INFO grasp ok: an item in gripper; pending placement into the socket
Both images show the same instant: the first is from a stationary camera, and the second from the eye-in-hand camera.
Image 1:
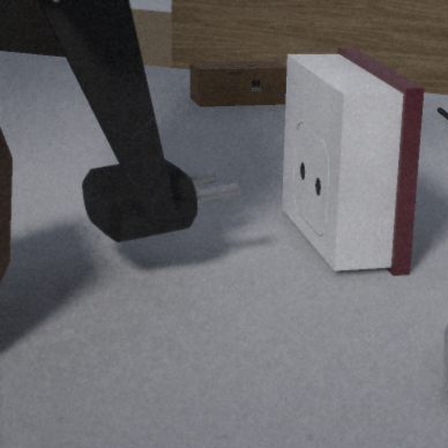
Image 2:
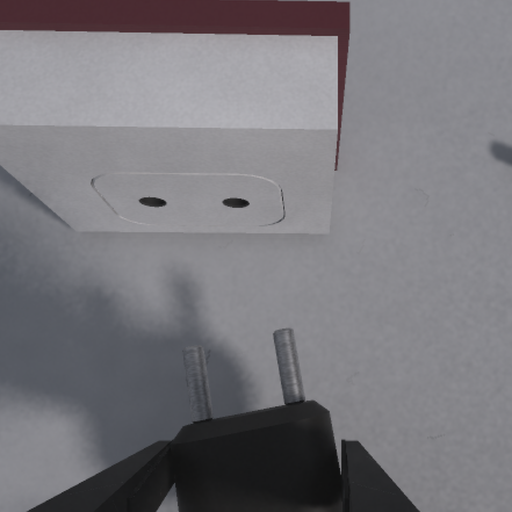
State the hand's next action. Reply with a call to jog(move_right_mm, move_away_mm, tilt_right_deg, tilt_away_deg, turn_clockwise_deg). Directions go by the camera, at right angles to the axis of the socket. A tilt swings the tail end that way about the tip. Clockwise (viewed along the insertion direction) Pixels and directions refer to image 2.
jog(-11.2, 5.3, -12, -3, 2)
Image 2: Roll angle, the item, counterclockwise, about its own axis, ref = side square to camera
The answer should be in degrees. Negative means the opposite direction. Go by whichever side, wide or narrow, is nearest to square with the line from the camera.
7
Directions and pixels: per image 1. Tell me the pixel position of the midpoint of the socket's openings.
(310,178)
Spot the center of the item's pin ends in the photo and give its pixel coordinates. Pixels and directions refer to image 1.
(226,182)
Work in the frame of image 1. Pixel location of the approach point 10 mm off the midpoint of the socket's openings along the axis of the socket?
(281,179)
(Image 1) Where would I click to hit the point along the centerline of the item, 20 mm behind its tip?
(167,193)
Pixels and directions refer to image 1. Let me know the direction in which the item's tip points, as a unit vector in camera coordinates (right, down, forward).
[0.87, -0.21, 0.45]
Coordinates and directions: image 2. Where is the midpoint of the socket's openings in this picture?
(194,202)
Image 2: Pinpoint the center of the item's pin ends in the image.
(237,337)
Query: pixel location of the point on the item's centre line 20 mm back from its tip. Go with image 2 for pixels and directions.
(253,436)
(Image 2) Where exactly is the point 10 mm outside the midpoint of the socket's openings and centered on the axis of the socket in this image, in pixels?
(191,243)
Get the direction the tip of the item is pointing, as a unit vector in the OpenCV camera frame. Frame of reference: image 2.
[-0.19, -0.96, 0.22]
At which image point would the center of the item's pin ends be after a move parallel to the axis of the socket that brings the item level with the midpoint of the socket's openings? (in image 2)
(244,197)
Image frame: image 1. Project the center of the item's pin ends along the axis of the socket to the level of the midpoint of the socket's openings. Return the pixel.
(320,178)
